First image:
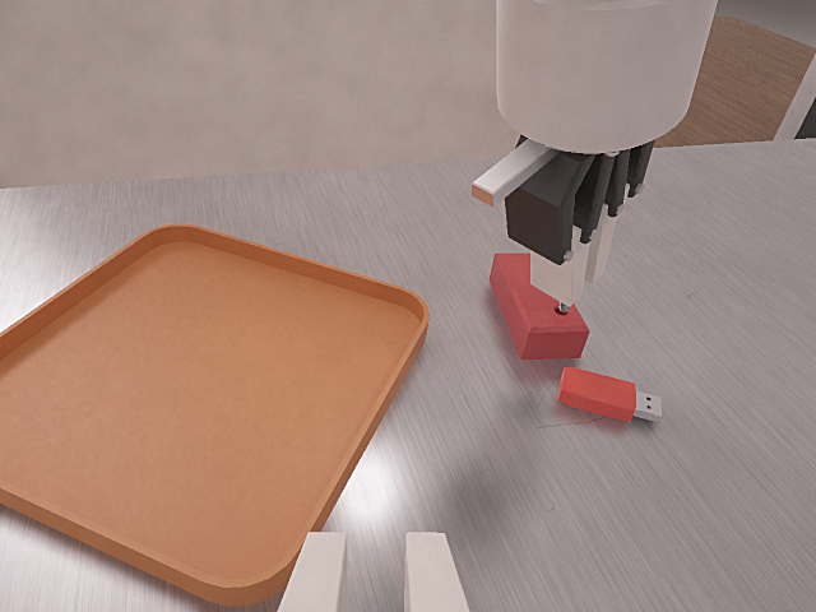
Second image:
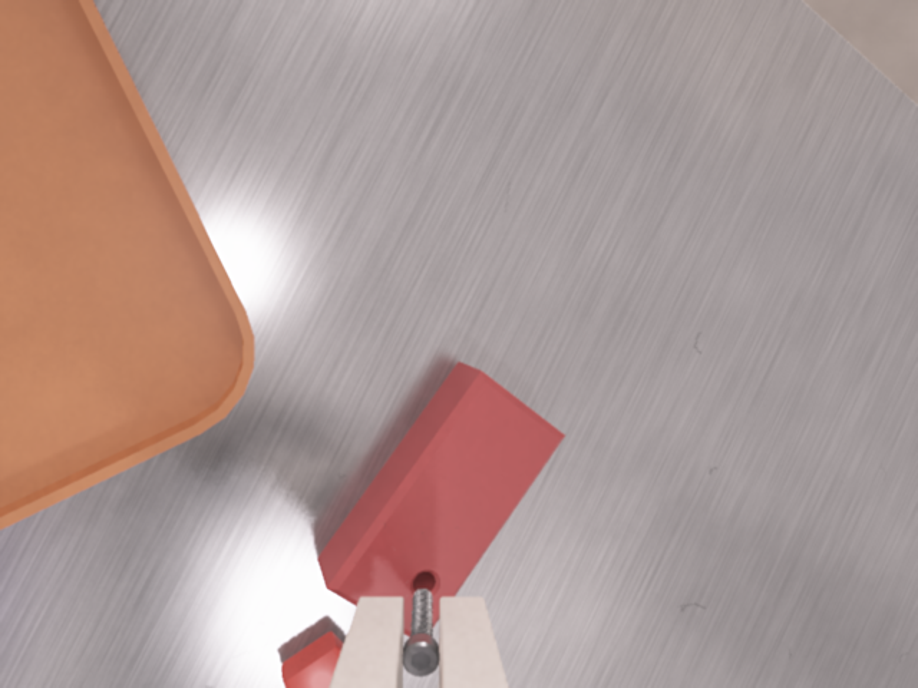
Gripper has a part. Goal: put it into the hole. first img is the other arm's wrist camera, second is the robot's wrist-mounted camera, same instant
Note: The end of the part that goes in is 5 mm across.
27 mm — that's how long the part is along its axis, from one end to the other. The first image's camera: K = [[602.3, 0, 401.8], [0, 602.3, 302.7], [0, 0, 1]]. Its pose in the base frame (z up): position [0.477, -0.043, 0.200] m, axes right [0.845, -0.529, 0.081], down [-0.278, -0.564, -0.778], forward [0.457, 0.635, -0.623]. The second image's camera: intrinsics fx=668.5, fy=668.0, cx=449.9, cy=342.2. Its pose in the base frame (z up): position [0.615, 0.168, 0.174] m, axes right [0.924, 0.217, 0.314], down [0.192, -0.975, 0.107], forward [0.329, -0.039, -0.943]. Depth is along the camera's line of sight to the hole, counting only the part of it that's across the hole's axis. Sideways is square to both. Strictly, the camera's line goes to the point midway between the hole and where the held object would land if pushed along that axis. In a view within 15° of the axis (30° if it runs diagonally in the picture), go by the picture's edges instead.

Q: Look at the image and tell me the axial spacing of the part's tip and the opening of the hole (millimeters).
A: 3.1 mm
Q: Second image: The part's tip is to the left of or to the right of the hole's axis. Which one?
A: left
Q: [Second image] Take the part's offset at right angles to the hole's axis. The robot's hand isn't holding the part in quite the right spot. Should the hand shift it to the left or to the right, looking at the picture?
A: It should shift it to the right.
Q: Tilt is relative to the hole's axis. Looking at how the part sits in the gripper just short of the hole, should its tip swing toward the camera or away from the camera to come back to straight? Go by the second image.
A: Its tip should swing 8° toward the camera.
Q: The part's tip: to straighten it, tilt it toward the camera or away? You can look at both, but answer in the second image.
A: Toward, by 8°.
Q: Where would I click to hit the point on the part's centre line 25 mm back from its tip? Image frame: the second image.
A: (421, 656)
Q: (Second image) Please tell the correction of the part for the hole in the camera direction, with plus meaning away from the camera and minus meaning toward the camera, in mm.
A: -0.7 mm
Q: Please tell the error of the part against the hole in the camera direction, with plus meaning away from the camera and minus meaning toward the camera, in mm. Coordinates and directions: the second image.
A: +0.7 mm
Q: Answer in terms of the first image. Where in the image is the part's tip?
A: (564, 308)
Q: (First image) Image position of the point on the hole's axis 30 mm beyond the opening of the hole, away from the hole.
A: (577, 259)
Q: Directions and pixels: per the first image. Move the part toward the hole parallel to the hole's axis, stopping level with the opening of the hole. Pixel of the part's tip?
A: (562, 313)
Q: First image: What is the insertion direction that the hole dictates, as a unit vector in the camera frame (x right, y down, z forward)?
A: [-0.08, 0.78, 0.62]
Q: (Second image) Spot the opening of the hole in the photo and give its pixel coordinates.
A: (425, 584)
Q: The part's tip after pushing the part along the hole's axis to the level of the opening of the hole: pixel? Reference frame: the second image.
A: (419, 592)
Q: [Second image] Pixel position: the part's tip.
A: (422, 597)
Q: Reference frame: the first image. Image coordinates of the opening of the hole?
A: (561, 310)
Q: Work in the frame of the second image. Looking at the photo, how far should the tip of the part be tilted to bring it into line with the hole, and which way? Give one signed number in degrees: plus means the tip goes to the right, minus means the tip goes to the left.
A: -15°
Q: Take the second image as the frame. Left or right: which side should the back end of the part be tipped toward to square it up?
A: Right
